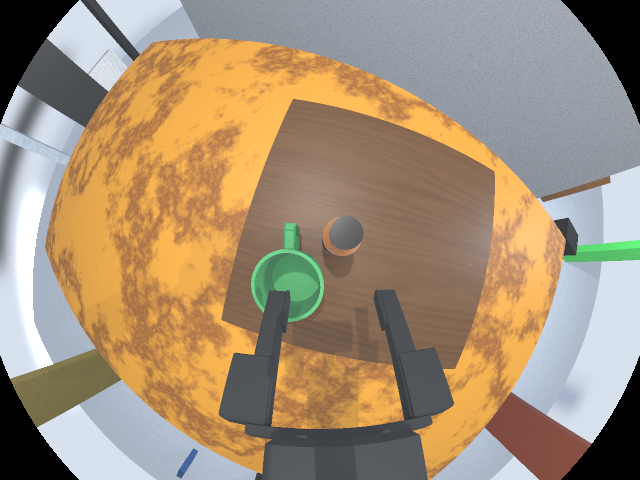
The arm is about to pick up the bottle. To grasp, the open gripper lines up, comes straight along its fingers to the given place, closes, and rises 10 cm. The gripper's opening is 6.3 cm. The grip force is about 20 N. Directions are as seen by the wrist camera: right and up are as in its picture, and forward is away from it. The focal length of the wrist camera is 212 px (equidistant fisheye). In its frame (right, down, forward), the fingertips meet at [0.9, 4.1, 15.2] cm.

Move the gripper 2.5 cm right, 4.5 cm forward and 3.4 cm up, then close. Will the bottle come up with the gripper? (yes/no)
no

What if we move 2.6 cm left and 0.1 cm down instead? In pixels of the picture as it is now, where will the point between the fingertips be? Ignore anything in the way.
[297, 296]

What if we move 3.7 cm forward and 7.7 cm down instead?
[329, 357]

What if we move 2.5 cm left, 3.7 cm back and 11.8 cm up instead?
[294, 114]

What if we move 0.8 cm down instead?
[332, 304]

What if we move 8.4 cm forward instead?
[328, 275]

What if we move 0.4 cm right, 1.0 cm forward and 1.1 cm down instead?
[336, 304]

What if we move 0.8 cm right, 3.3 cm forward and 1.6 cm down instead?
[339, 302]

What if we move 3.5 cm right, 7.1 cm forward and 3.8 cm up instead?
[361, 242]
